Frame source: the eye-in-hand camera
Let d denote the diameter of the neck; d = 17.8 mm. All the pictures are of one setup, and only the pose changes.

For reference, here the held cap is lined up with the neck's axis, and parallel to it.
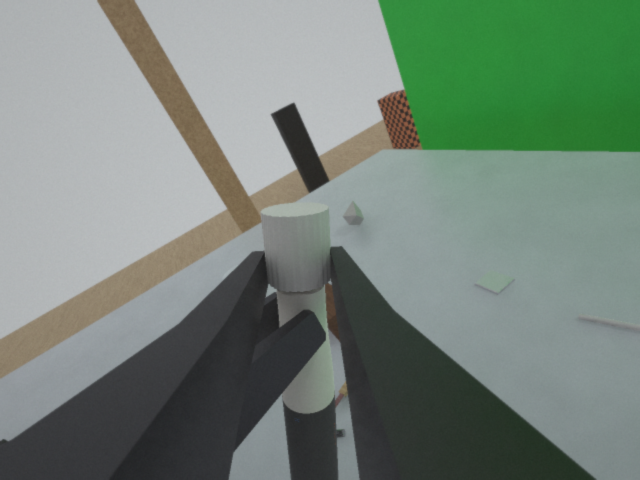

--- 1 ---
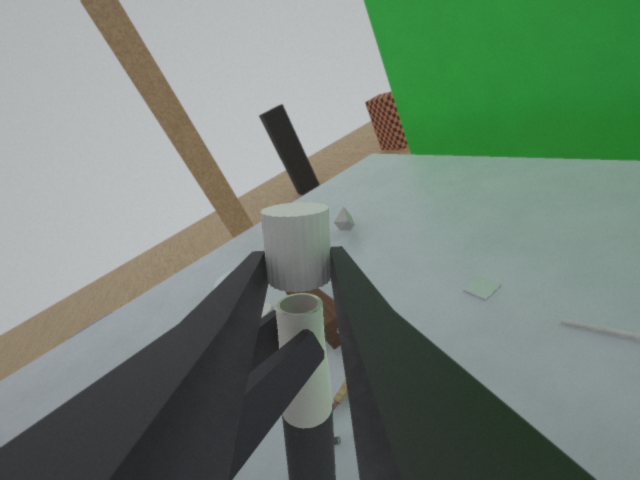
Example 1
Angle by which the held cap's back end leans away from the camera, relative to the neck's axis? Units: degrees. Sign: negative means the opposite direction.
0
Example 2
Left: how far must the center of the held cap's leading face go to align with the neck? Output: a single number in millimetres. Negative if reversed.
1
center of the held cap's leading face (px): (300, 277)
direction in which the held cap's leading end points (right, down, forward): [0.05, 0.95, 0.30]
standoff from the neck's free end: 11 mm

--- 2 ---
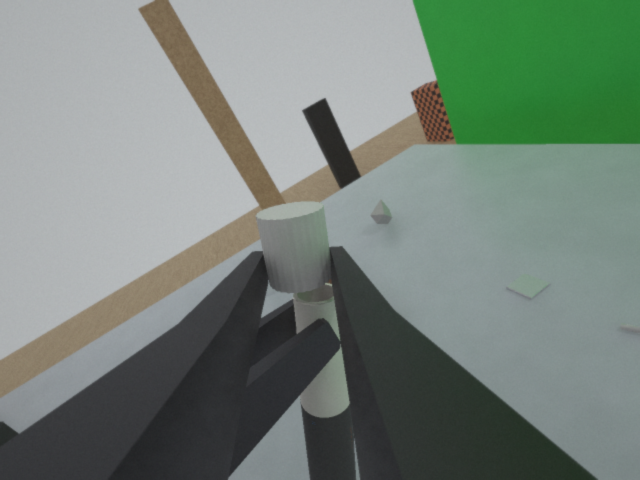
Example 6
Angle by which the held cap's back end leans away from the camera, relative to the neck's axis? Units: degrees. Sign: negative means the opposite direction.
-1
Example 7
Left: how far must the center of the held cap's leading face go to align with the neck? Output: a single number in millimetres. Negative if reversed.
-5
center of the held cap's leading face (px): (301, 277)
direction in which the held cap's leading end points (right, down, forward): [0.13, 0.94, 0.32]
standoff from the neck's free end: 7 mm

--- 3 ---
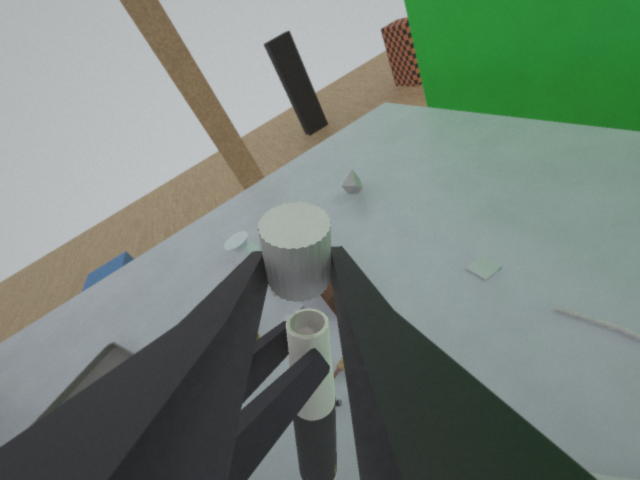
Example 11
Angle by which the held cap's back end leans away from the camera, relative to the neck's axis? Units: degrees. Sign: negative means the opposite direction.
-15
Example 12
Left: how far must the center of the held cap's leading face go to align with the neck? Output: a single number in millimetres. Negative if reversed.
-2
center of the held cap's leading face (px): (299, 276)
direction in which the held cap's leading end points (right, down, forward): [0.02, 0.74, 0.68]
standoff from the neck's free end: 24 mm

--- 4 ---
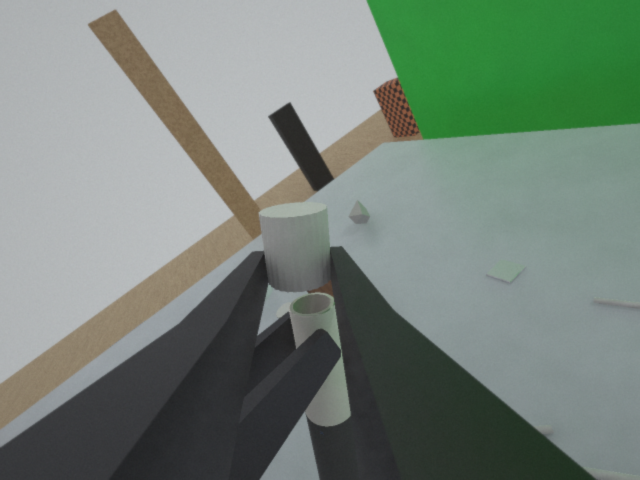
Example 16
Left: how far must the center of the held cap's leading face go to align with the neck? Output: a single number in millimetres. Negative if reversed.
-2
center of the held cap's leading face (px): (300, 277)
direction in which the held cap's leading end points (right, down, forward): [0.08, 0.95, 0.30]
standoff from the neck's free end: 12 mm

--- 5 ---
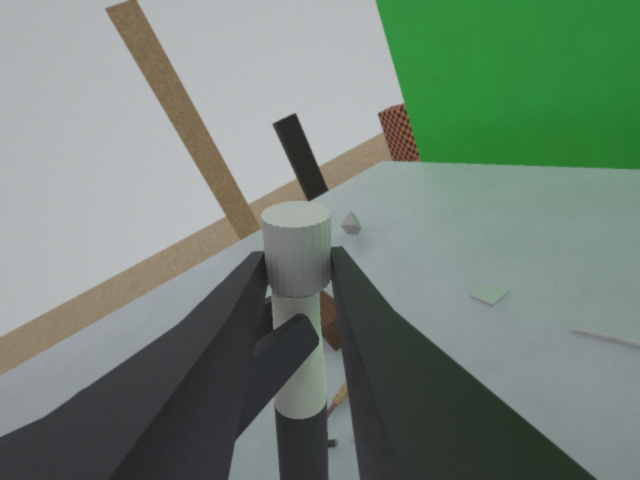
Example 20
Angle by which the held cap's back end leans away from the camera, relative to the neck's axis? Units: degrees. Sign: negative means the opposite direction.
-11
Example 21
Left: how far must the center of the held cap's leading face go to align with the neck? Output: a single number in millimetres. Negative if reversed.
2
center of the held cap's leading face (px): (299, 277)
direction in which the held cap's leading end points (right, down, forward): [0.01, 0.89, 0.45]
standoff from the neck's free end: 4 mm

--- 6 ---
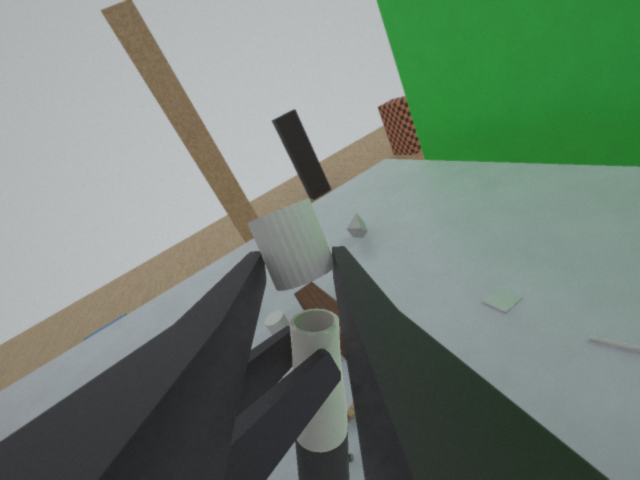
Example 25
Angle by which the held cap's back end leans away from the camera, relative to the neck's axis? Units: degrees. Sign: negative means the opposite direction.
10
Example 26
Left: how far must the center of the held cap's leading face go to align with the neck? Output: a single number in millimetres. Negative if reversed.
-2
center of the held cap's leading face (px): (306, 276)
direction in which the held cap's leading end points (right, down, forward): [0.37, 0.92, 0.11]
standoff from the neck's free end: 15 mm

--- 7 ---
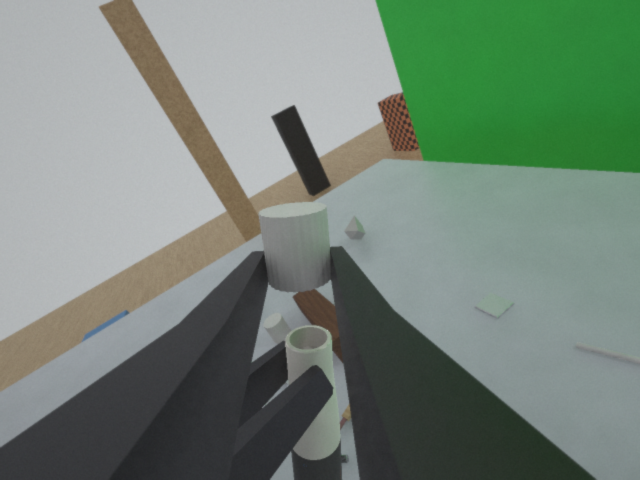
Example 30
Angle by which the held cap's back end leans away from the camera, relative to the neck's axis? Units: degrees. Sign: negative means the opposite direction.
0
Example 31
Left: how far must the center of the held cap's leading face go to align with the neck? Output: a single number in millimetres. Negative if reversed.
-1
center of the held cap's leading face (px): (300, 277)
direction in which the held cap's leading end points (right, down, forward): [0.09, 0.95, 0.30]
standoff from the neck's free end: 25 mm
